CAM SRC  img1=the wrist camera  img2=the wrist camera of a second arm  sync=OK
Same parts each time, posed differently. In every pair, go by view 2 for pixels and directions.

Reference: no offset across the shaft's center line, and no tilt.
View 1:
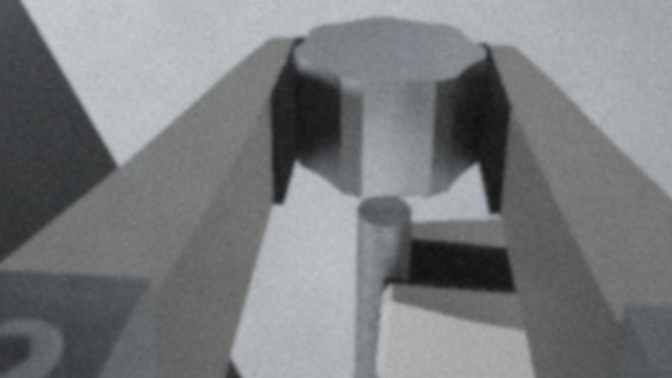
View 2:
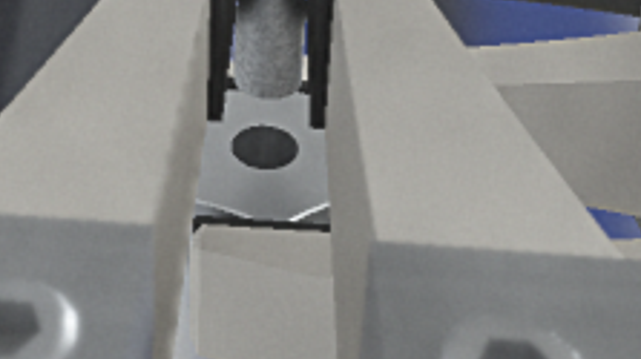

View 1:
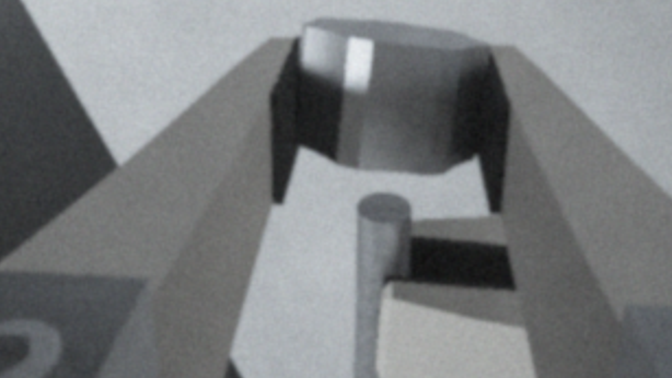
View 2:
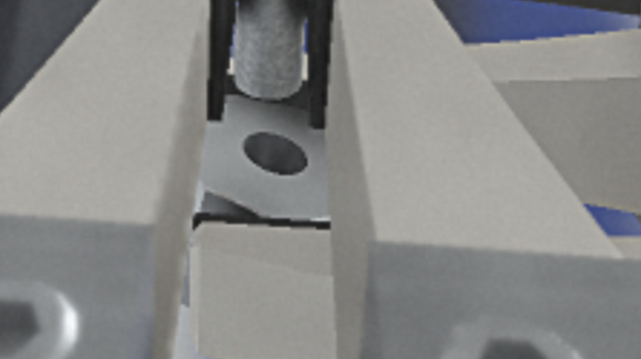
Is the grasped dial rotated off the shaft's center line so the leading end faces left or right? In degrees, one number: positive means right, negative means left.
12
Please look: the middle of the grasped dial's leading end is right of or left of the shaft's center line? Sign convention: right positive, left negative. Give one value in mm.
1.5
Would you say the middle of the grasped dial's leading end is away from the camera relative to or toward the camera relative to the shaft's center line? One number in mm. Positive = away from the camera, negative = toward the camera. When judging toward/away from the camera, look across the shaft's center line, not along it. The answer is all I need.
0.7
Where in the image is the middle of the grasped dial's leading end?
(275, 153)
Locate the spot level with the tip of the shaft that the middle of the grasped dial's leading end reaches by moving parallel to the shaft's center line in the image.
(279, 77)
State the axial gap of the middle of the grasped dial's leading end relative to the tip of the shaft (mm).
12.2

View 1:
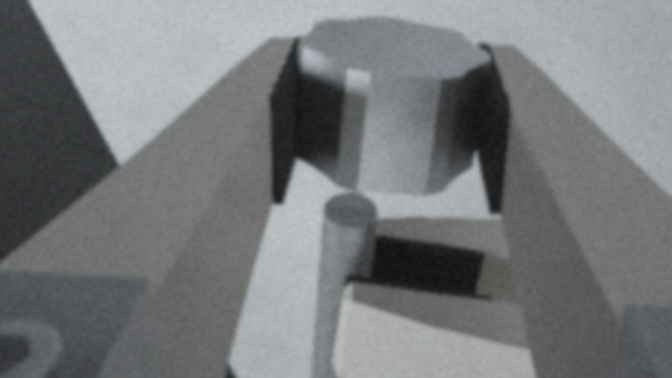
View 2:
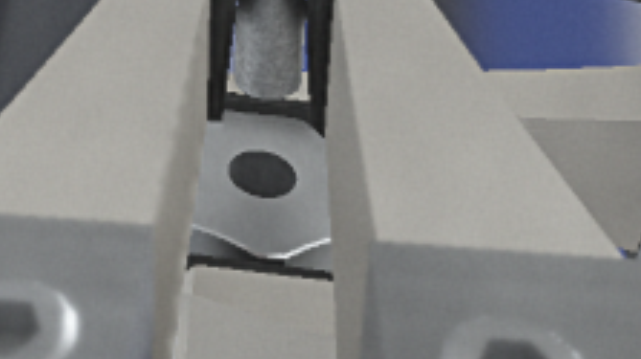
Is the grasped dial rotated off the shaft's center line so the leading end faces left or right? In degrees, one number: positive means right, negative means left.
6
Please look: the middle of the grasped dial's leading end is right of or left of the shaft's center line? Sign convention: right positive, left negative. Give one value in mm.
-0.2
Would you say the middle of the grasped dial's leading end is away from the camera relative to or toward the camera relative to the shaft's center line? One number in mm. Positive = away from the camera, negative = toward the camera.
-4.0
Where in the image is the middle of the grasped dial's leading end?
(262, 173)
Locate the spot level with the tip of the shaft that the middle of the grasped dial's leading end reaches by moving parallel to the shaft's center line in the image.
(265, 97)
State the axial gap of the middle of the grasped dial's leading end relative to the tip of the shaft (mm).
12.0
